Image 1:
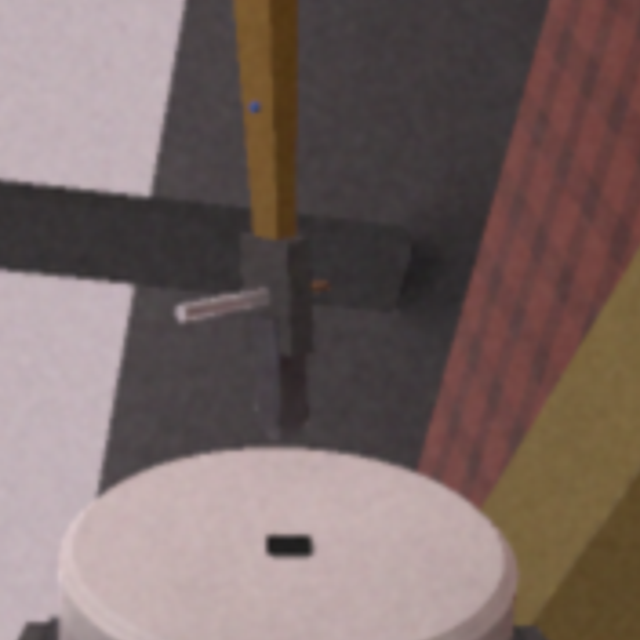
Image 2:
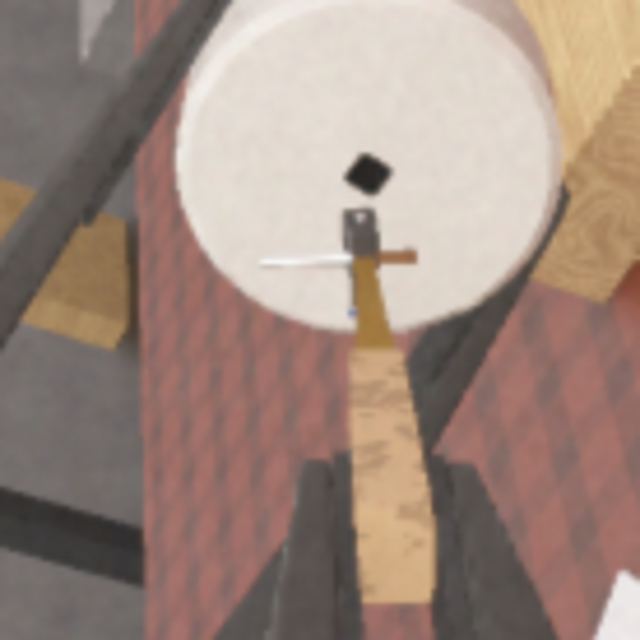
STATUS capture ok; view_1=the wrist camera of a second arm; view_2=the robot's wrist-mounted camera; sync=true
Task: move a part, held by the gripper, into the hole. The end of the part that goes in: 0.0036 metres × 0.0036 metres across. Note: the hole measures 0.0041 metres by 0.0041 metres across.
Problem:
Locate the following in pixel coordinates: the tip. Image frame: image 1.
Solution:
(282,437)

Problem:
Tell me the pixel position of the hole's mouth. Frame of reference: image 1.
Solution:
(289,545)

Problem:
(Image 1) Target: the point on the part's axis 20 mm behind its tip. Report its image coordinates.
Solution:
(274,208)

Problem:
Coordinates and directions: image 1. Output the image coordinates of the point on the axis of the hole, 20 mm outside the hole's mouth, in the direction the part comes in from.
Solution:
(297,340)

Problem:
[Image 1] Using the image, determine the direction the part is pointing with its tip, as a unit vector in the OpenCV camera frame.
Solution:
[0.05, 0.96, 0.29]

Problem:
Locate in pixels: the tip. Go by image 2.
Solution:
(358,219)

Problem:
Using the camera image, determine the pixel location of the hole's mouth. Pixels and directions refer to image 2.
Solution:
(368,174)

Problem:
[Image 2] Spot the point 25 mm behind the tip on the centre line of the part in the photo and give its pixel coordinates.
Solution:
(366,299)

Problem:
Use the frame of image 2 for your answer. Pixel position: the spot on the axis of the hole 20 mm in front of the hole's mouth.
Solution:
(368,262)

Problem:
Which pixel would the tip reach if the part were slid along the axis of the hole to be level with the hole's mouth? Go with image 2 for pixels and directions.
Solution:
(358,173)

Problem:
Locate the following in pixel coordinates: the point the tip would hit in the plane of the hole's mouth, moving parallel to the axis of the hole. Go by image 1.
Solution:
(278,547)

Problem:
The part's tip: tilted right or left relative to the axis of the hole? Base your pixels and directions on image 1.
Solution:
right

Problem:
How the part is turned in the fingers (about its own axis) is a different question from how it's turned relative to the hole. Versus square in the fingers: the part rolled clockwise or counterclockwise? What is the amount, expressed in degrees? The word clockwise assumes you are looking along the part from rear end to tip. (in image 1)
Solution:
Can't tell exactly from this view: probably between 17° clockwise and 17° counterclockwise. A closer look or another angle would help.

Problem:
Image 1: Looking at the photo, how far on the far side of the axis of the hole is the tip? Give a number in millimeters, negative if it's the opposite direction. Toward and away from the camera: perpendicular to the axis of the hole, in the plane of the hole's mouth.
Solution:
0

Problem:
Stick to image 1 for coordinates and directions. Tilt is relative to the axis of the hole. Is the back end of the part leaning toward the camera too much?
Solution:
No

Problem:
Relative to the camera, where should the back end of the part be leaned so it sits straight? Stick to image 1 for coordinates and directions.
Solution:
Toward the camera

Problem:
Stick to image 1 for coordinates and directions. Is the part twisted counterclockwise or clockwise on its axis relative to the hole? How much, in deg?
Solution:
Can't tell exactly from this view: somewhere between 19° counterclockwise and 53° counterclockwise. A closer look or another angle would help.

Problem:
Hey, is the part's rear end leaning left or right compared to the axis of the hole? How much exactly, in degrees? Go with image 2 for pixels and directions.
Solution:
2° right
